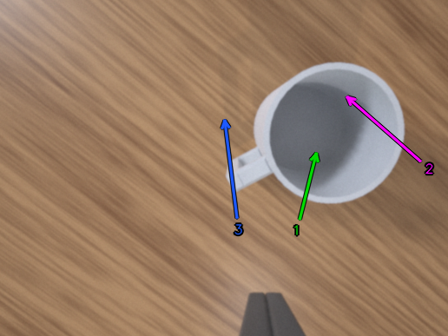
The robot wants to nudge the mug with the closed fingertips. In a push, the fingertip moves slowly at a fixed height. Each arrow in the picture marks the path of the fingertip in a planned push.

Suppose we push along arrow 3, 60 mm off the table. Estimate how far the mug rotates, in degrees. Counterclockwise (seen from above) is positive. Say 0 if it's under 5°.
-39
